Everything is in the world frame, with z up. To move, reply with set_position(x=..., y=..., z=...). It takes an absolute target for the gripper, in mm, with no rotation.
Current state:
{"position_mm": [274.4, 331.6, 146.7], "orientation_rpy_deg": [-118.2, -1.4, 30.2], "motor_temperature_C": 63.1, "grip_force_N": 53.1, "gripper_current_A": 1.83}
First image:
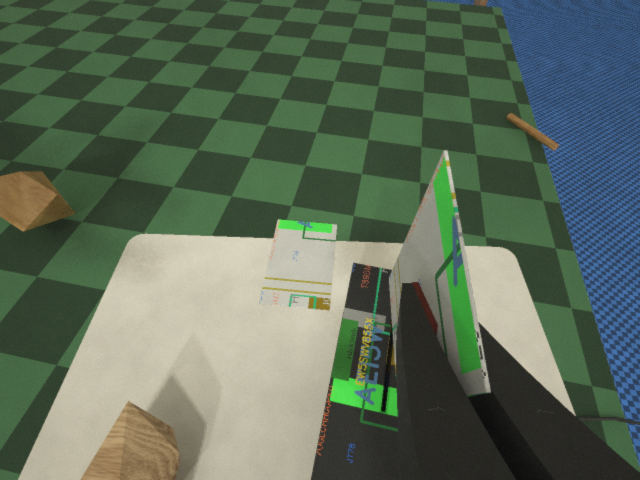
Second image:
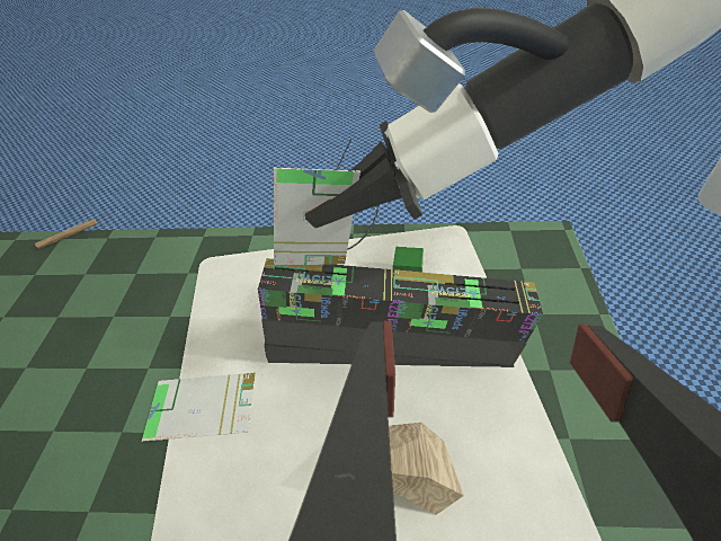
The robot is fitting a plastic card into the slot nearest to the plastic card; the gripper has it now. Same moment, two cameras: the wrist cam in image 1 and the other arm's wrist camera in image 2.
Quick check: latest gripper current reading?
1.83 A
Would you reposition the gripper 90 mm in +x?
set_position(x=364.4, y=331.6, z=146.7)
